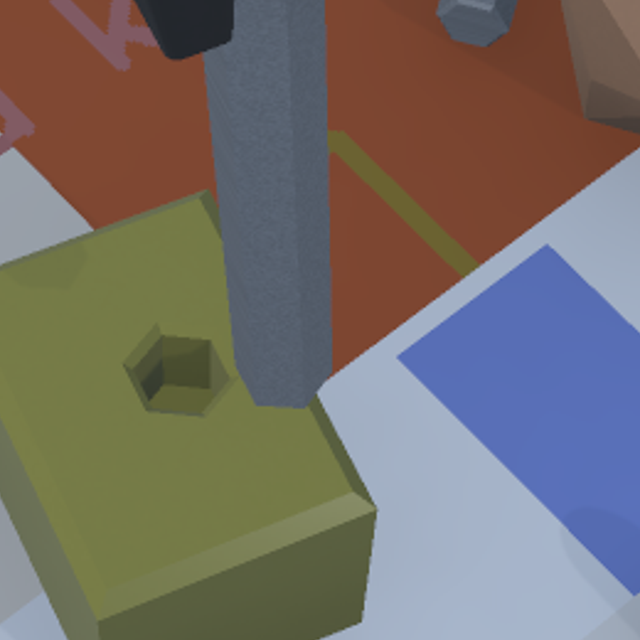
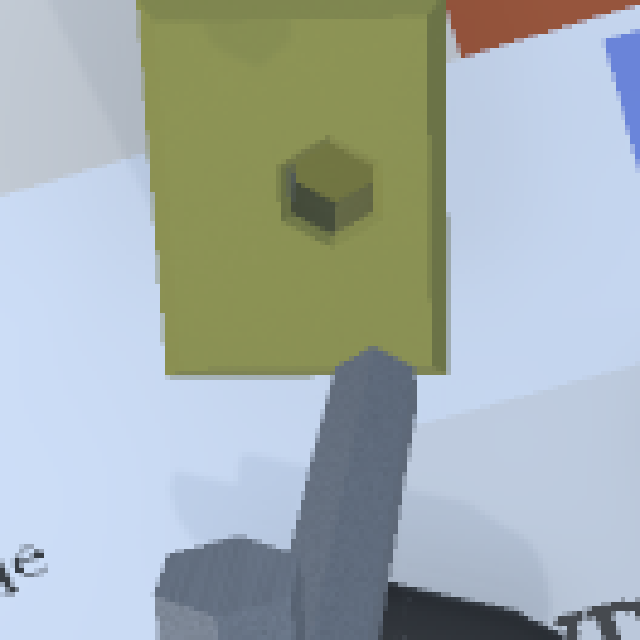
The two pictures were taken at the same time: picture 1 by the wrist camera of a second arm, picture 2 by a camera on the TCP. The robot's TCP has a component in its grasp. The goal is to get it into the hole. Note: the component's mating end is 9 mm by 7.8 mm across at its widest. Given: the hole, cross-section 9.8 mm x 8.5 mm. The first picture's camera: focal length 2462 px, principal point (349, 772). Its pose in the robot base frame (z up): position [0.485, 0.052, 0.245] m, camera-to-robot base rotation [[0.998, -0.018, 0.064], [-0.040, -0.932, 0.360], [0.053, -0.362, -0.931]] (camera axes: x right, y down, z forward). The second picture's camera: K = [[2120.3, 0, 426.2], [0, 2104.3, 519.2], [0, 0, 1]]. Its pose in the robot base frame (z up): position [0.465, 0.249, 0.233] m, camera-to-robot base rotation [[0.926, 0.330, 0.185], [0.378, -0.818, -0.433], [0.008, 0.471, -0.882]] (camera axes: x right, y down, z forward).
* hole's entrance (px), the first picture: (181, 369)
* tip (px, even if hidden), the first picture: (283, 371)
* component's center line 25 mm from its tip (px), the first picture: (275, 233)
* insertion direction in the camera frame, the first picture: [-0.05, 0.36, 0.93]
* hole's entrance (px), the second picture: (330, 192)
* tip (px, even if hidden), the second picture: (376, 385)
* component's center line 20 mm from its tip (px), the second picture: (355, 486)
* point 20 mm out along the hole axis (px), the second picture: (324, 263)
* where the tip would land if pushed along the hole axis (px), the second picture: (378, 315)
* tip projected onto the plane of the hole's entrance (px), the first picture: (278, 463)

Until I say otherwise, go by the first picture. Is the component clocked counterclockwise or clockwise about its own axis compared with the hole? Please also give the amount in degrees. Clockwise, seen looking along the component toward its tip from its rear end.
1° counterclockwise

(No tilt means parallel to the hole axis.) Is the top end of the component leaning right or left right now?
Left

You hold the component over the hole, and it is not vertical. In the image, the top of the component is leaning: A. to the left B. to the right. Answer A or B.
A

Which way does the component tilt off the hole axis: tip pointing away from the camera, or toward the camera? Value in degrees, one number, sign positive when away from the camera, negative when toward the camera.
4

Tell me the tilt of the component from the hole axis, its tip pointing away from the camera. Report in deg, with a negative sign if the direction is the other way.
4

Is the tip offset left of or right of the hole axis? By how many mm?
9.8 mm right

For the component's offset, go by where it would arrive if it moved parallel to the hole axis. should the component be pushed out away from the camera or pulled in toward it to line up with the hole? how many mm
pushed out away from the camera, 10.4 mm

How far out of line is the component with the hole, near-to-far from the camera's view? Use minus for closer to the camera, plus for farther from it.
-10.4 mm

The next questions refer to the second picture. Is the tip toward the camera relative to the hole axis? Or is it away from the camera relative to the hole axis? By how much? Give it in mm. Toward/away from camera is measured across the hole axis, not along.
13.1 mm away

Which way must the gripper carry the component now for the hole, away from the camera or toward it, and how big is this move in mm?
Toward the camera, 13.1 mm.
